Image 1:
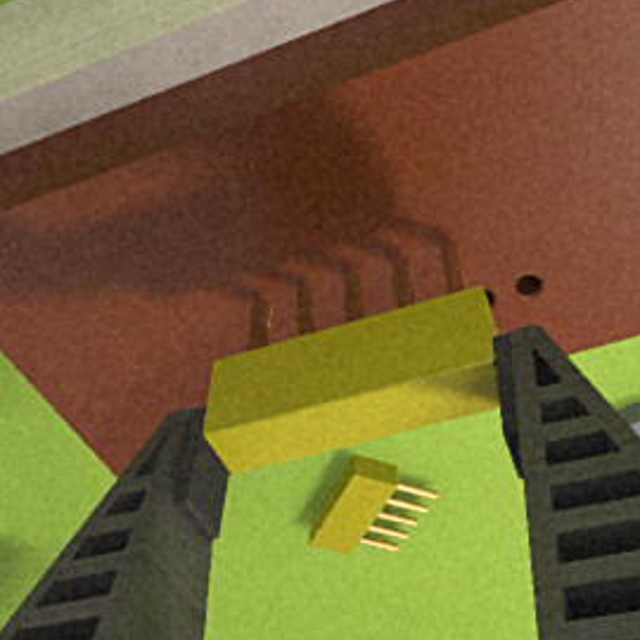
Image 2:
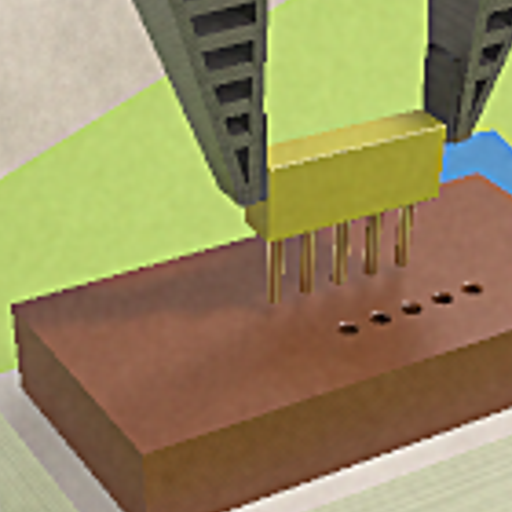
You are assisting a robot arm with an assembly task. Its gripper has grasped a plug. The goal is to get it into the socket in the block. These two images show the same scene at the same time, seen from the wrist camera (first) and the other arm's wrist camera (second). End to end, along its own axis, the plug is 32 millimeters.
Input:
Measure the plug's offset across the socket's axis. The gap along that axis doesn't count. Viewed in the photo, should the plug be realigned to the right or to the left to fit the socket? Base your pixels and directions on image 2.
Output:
Right

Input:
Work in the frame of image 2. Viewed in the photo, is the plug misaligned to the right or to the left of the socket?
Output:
Left

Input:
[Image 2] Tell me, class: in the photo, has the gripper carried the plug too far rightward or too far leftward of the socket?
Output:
It has carried it too far leftward.

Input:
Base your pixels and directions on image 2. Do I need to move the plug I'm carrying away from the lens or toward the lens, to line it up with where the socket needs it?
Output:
I need to move it toward the lens.

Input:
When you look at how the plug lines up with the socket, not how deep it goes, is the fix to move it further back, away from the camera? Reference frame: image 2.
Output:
No
